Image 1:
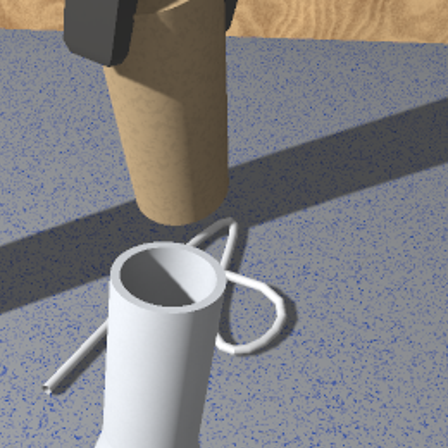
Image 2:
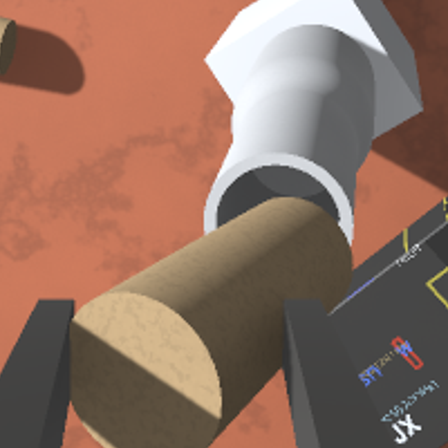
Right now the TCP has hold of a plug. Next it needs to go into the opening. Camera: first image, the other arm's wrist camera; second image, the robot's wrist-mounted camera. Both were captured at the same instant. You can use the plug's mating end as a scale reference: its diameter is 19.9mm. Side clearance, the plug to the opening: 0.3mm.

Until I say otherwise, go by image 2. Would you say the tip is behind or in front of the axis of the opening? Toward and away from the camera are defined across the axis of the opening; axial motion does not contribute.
In front

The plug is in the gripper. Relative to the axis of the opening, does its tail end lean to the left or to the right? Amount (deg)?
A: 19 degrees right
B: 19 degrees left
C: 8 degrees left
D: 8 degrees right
B

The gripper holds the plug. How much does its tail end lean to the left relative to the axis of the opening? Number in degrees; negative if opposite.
+19
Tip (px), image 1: (181, 188)
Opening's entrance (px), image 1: (168, 276)
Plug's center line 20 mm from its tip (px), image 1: (170, 104)
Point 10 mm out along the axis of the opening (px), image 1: (172, 234)
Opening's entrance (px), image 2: (277, 225)
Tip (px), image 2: (294, 257)
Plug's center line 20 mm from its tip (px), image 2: (234, 304)
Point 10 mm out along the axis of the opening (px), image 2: (272, 247)
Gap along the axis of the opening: 17.6 mm
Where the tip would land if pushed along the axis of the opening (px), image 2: (301, 217)
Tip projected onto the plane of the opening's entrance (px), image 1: (172, 264)

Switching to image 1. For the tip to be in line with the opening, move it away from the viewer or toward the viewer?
Toward
